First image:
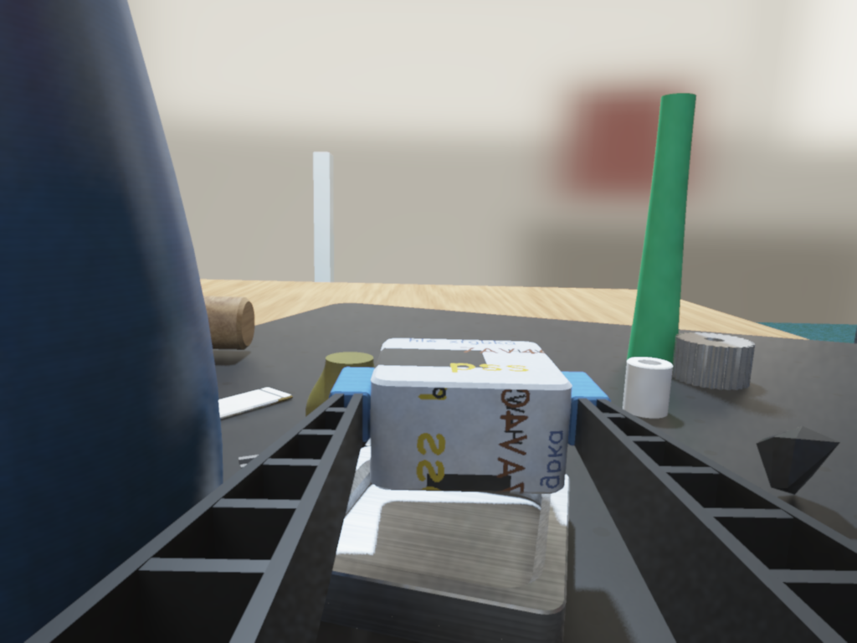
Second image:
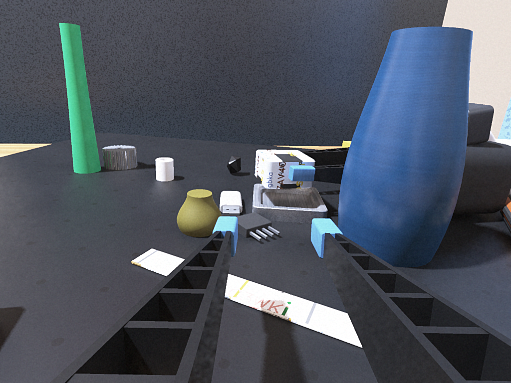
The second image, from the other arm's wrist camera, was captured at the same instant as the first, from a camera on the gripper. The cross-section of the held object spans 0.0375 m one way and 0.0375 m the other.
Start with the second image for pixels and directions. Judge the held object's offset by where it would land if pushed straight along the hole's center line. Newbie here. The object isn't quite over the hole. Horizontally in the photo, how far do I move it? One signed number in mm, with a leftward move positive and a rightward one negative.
-5.6 mm

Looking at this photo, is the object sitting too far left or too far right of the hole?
It's sitting too far left.

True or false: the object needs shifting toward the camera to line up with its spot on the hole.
True

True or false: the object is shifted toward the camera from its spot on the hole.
False

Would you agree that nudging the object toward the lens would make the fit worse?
No
